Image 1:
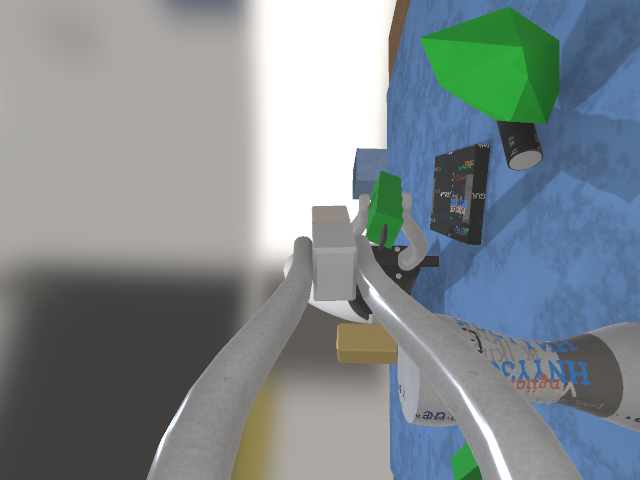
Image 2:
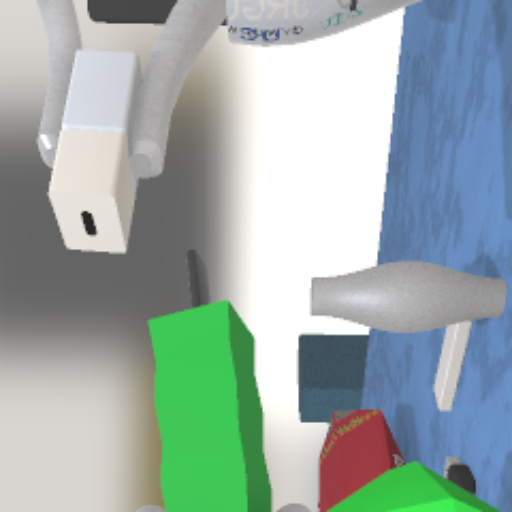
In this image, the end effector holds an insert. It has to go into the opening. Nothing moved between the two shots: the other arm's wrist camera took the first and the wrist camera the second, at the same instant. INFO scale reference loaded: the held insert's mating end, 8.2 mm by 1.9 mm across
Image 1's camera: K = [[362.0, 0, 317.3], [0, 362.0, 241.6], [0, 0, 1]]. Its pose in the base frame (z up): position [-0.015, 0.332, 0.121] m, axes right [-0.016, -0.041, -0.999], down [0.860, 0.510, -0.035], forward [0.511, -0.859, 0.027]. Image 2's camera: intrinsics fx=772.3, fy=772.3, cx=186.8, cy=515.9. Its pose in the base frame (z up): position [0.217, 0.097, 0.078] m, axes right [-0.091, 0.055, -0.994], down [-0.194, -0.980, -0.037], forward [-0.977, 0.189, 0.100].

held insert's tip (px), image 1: [382, 244]
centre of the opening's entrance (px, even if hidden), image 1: [329, 228]
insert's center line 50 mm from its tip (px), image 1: [385, 205]
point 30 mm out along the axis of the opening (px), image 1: [326, 204]
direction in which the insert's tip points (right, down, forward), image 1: [-0.18, 0.48, -0.86]
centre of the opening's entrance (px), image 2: [89, 224]
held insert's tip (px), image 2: [196, 259]
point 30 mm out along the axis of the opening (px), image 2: [67, 342]
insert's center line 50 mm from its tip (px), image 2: [220, 504]
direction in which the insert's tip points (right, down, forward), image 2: [-0.08, -0.97, 0.22]
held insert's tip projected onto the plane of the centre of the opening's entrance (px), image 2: [207, 179]
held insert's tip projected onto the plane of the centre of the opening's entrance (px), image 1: [390, 262]

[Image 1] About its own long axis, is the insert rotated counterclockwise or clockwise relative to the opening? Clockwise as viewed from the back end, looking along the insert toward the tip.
counterclockwise

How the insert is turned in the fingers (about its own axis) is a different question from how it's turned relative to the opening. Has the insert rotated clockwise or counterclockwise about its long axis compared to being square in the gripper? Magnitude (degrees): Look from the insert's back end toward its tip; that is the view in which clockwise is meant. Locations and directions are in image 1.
counterclockwise, 20.8°

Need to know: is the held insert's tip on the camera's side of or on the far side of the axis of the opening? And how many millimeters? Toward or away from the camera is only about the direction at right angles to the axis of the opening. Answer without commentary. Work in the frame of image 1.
far side, 24.6 mm

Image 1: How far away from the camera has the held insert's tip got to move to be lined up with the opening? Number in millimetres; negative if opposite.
-24.6

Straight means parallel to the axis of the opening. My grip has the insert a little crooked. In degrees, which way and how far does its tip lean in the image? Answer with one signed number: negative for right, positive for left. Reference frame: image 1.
12.0°

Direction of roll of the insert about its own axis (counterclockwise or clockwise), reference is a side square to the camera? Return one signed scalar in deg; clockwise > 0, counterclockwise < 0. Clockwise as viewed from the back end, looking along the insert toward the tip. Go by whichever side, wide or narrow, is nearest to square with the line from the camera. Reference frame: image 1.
-18.7
